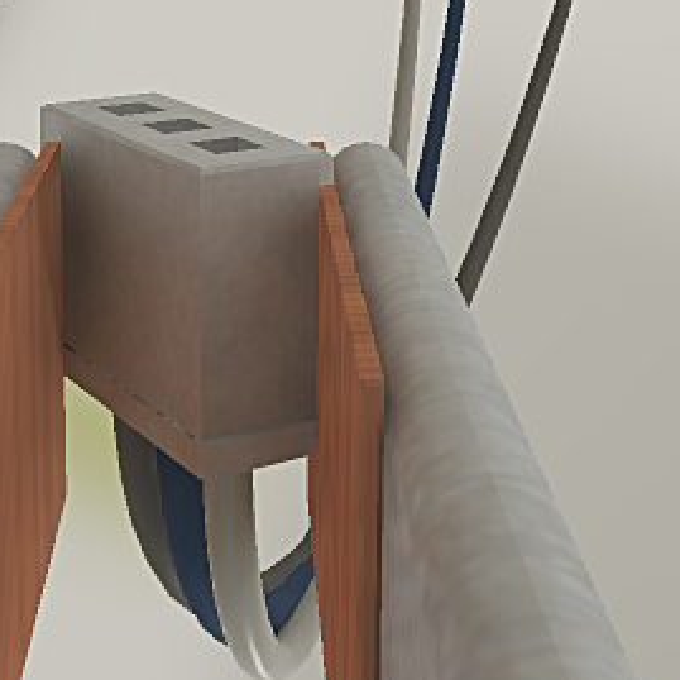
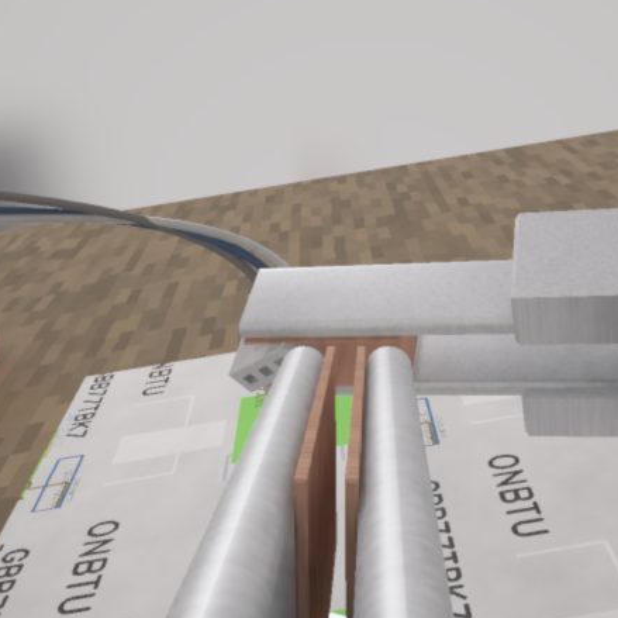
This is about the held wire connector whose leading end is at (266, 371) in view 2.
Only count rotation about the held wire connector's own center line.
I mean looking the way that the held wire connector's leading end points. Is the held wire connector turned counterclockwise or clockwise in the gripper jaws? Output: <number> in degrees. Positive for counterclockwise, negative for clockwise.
-31
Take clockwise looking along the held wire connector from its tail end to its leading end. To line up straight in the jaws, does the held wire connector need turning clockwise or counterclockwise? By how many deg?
Counterclockwise, 31°
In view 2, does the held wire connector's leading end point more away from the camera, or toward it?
Toward
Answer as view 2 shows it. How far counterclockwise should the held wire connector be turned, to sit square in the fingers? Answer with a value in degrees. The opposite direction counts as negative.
-31
